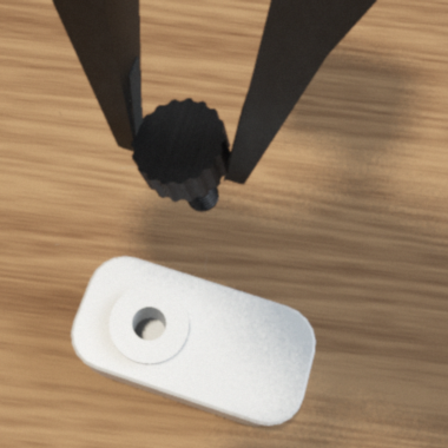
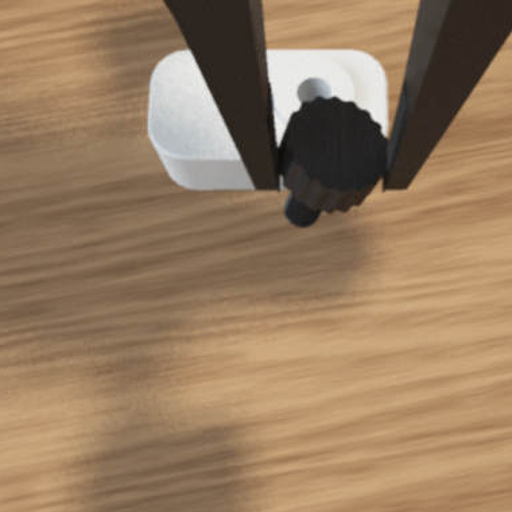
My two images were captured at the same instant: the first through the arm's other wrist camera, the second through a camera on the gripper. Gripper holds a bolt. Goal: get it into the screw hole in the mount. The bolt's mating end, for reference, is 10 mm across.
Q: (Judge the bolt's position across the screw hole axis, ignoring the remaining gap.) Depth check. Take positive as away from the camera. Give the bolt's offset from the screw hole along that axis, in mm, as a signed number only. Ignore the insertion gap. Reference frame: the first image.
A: +39.2
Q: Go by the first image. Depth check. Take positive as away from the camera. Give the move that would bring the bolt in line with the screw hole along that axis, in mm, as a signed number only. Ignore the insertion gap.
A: -39.2
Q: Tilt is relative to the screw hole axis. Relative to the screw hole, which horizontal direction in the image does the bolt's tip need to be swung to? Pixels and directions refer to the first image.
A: Left
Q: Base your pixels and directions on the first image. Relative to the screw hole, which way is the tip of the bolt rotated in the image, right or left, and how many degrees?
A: Right, 17 degrees
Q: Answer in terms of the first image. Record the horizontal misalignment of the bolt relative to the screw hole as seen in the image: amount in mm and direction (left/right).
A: 12.2 mm right
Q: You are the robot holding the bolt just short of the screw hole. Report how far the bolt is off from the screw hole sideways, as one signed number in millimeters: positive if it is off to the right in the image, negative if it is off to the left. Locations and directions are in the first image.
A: +12.2 mm
